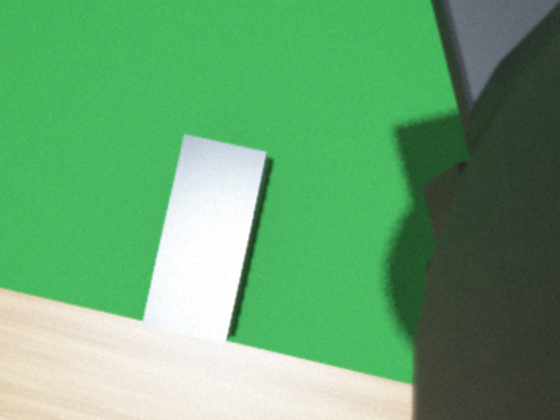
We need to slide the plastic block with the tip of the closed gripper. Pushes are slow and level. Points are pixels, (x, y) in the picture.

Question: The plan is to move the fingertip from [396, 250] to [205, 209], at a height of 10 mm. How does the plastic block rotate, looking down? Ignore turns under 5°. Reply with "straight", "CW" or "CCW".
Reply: CCW
